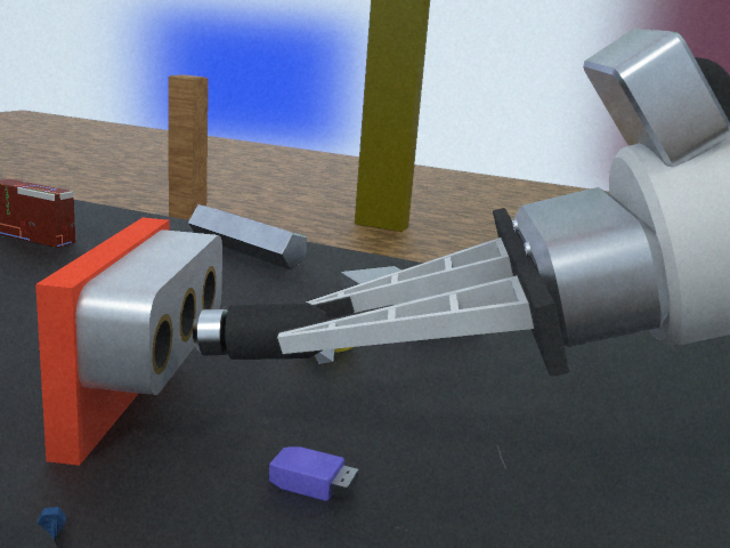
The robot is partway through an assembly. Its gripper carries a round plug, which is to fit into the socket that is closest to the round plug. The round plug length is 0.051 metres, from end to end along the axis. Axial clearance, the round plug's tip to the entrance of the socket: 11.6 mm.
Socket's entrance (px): (162, 343)
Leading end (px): (197, 332)
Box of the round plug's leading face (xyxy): [192, 316, 202, 348]
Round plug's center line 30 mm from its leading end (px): (272, 331)
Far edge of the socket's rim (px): (169, 344)
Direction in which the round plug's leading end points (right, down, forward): [-1.00, 0.02, 0.07]
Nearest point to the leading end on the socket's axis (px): (192, 347)
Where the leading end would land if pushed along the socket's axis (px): (168, 329)
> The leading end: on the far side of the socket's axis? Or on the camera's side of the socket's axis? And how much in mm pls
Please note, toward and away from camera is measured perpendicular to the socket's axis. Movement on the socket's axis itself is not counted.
Far side, 5.1 mm
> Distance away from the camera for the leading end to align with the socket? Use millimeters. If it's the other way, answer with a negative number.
-5.1
